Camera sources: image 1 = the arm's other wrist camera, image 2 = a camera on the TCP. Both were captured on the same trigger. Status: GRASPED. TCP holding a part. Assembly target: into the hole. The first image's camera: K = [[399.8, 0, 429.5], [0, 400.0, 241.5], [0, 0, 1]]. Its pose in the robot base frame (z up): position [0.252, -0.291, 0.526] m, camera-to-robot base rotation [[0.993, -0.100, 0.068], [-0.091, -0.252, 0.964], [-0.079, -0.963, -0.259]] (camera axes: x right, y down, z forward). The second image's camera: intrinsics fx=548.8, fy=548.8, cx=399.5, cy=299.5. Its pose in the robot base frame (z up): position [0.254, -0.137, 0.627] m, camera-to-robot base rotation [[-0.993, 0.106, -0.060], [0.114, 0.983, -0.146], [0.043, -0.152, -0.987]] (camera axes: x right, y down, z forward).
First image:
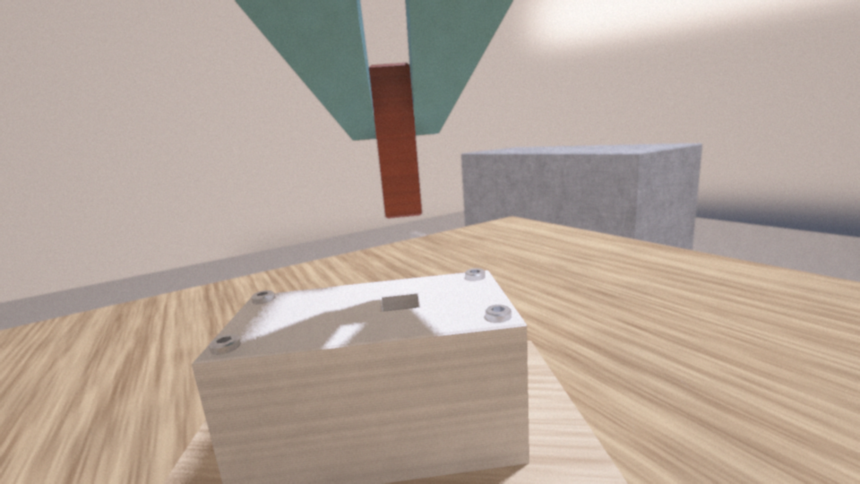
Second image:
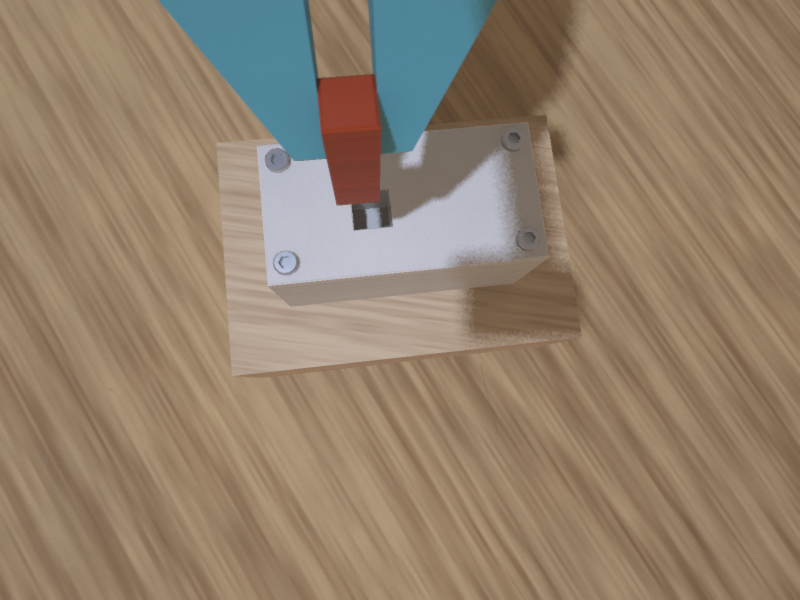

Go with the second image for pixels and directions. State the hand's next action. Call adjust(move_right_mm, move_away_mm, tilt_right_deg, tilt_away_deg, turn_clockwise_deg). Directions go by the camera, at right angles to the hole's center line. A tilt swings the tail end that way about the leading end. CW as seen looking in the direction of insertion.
adjust(3.4, 1.9, 0, 0, 0)
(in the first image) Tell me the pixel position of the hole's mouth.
(399, 301)
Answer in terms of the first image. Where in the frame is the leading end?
(403, 214)
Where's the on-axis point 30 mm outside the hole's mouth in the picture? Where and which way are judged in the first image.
(388, 197)
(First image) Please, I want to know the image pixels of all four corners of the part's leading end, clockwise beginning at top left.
(388, 212), (418, 210), (420, 215), (387, 218)
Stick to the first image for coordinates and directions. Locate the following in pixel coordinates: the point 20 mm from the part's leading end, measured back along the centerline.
(396, 139)
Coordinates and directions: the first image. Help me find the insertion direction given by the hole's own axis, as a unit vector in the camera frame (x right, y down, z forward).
[0.08, 0.96, 0.26]
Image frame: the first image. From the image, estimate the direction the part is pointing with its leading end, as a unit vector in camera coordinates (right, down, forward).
[0.08, 0.96, 0.26]
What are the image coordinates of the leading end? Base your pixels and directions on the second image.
(356, 184)
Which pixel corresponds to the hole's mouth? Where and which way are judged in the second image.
(371, 209)
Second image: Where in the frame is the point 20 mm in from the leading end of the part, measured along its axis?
(352, 147)
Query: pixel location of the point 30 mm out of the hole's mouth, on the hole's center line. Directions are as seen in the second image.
(370, 166)
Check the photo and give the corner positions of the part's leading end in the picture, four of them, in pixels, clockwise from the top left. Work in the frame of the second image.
(336, 168), (372, 165), (376, 200), (339, 203)
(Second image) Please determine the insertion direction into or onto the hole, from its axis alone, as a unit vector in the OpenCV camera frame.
[-0.04, 0.15, 0.99]
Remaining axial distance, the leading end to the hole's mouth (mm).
25 mm
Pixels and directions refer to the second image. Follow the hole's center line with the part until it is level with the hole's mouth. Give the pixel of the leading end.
(359, 216)
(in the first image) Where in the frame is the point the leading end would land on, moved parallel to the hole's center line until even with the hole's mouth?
(411, 297)
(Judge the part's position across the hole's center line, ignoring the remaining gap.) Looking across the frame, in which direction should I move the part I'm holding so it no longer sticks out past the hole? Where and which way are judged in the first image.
To the left.
